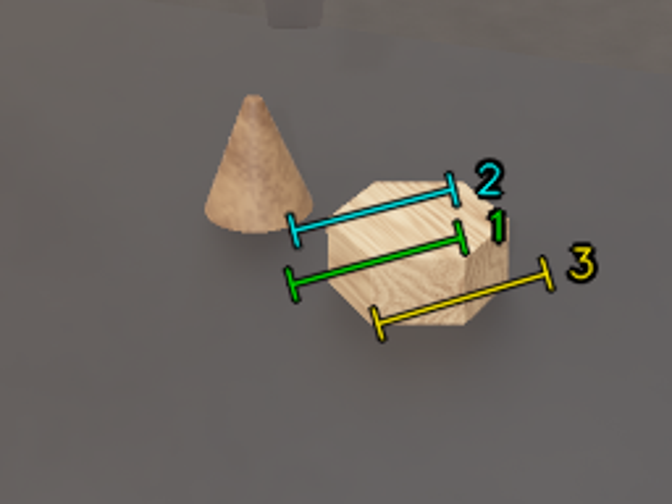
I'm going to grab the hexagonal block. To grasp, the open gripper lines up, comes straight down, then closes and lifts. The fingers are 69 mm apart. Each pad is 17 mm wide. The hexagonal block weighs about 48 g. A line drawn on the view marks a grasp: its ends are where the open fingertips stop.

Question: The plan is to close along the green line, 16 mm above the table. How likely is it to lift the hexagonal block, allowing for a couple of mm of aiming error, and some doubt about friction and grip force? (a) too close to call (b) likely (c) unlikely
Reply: c
